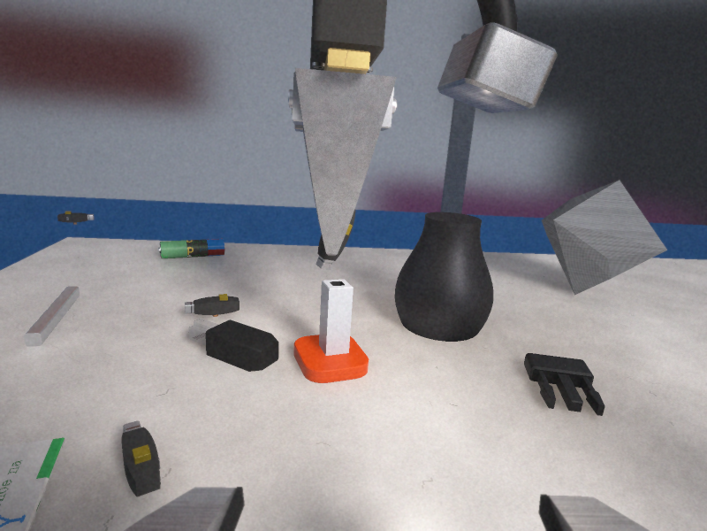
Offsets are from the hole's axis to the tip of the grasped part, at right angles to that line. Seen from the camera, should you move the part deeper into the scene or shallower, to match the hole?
Deeper

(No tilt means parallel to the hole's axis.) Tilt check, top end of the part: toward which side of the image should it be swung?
Left

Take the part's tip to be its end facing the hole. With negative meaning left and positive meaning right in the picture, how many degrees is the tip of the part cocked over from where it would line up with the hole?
-18.1°

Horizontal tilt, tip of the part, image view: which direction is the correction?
Right

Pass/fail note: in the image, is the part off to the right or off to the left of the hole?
Off to the left

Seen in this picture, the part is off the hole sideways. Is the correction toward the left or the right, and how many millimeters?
Toward the right, 7 mm
